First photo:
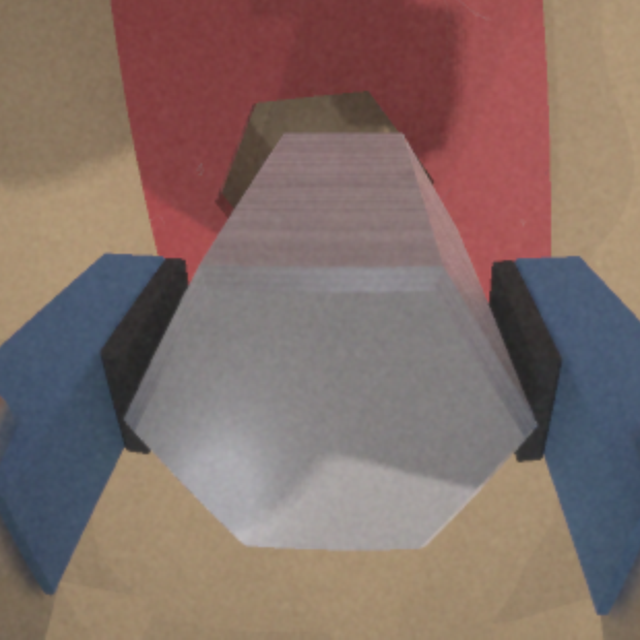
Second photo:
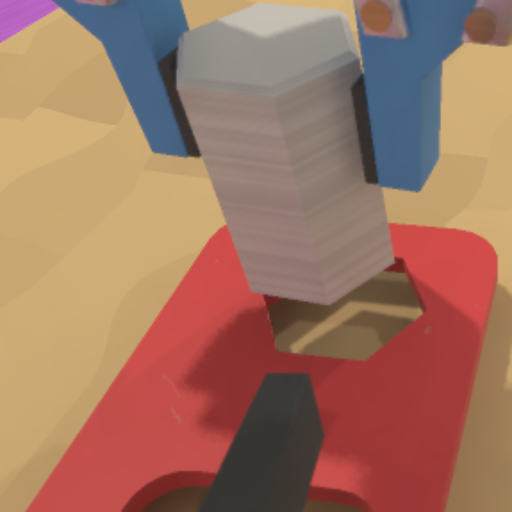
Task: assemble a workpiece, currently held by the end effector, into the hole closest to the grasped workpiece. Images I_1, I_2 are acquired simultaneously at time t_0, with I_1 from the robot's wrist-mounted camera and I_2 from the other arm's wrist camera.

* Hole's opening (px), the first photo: (322, 192)
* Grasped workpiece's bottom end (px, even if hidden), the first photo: (344, 227)
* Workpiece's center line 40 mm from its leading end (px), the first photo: (329, 394)
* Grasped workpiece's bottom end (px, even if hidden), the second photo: (321, 255)
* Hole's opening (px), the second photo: (343, 301)
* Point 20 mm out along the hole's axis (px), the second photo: (328, 226)
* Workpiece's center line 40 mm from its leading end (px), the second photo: (274, 76)
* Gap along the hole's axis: 11 mm
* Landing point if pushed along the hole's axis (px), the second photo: (329, 293)
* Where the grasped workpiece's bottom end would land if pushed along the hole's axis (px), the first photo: (347, 201)
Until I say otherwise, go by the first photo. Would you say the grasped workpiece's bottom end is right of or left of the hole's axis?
Right
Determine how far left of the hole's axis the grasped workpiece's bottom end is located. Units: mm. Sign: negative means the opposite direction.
-4
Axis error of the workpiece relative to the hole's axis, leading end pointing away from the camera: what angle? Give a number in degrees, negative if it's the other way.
2
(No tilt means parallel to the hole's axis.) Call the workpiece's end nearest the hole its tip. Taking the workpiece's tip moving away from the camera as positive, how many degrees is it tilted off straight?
2°
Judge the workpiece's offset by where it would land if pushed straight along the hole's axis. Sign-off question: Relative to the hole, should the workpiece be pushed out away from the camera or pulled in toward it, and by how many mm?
In toward the camera, 1 mm
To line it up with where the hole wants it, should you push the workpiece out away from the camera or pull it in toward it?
Pull in
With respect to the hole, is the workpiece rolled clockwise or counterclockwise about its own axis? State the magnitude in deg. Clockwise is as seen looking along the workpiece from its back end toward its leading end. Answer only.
Clockwise, 6°
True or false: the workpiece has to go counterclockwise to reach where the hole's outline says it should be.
True.
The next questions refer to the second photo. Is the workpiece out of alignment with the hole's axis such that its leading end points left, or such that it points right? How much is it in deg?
Right, 2°
